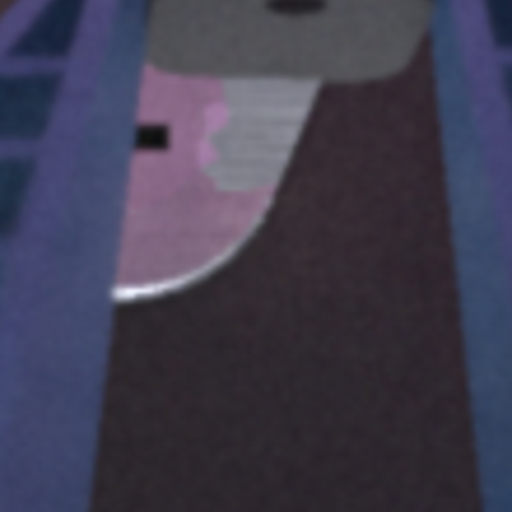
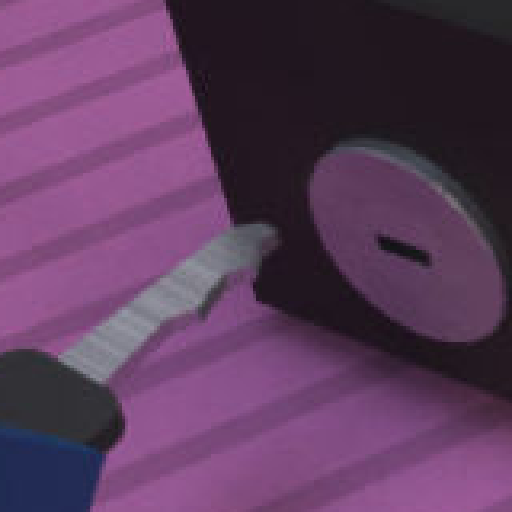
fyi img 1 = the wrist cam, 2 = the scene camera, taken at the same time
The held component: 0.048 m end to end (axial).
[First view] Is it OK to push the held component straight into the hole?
Not yet. Swing the held component's back end 5 degrees left, pivoting on its tip. Move the held component 8.7 mm left and 8.1 mm farther from the camera. Then slide it straight in.
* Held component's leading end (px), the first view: [229, 178]
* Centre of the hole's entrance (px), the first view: [125, 137]
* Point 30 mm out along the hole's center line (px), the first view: [109, 6]
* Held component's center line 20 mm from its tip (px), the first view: [255, 101]
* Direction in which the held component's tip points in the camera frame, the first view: [-0.18, 0.43, 0.89]
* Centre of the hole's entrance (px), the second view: [403, 250]
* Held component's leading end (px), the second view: [271, 233]
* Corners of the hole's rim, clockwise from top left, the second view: [374, 231], [429, 251], [432, 268], [378, 248]
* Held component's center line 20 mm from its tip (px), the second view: [143, 331]
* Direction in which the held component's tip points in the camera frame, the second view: [0.60, -0.61, 0.51]
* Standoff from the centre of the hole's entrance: 11.0 mm
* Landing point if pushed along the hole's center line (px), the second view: [330, 177]
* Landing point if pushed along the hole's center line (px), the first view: [228, 218]
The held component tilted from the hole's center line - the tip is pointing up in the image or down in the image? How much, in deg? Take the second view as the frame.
5 degrees down
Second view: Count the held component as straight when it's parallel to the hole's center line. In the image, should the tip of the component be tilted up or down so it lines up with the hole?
up
